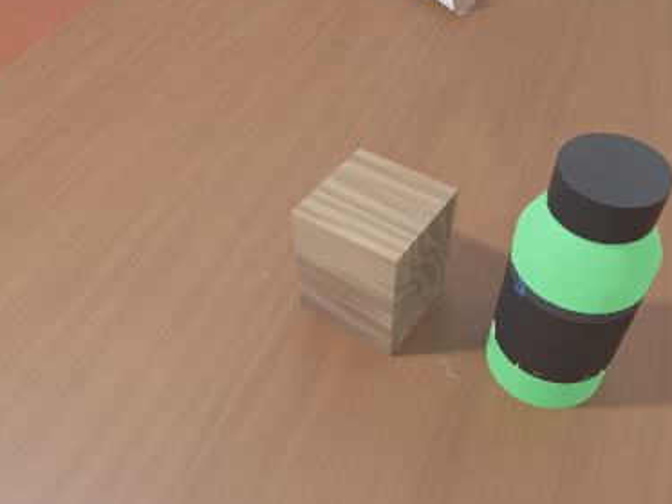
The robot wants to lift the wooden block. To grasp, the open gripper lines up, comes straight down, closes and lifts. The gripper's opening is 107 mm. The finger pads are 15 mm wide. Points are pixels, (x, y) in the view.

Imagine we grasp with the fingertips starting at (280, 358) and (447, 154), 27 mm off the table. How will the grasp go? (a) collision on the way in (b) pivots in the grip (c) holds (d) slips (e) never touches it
c
